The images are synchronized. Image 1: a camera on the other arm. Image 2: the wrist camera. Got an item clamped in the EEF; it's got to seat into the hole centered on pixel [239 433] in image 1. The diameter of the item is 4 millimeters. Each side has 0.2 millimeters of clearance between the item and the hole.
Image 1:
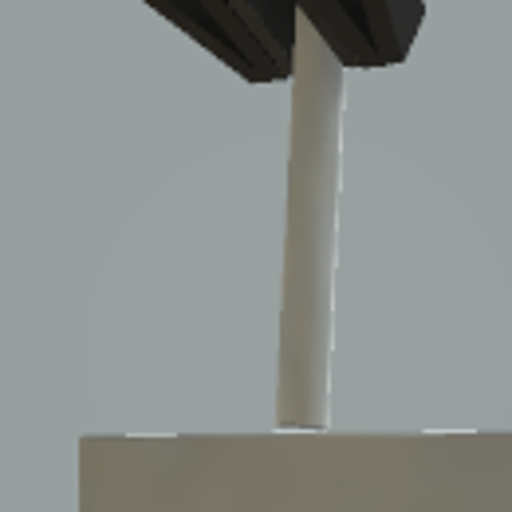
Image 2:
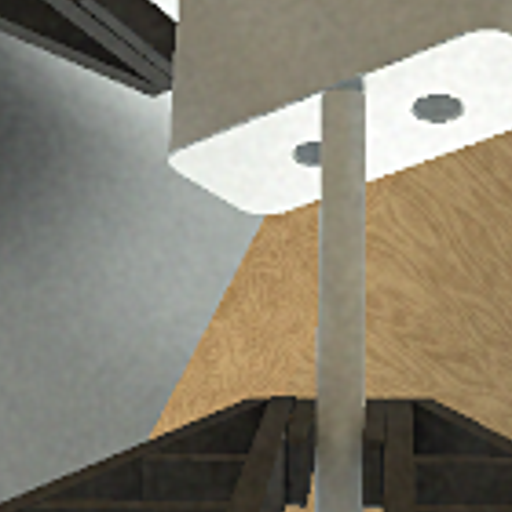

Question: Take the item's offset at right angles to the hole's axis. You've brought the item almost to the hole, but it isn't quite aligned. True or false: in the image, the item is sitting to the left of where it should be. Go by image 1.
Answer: False
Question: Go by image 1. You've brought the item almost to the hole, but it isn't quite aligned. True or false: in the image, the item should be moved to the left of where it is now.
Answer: True
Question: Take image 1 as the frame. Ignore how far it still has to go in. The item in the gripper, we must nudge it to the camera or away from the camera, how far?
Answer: Away from the camera, 7.3 mm.
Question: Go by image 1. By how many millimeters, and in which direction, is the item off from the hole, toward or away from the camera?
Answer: 7.3 mm toward the camera
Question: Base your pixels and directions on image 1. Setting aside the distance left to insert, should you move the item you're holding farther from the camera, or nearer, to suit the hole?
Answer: Farther
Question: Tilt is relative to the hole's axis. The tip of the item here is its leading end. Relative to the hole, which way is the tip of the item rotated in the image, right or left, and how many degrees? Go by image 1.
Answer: Left, 4 degrees
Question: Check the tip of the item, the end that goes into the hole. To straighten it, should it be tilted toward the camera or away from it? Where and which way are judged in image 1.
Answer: Away from it
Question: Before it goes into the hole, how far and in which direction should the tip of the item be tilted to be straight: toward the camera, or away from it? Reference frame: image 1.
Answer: 4° away from the camera
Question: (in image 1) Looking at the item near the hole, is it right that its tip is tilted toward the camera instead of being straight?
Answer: Yes
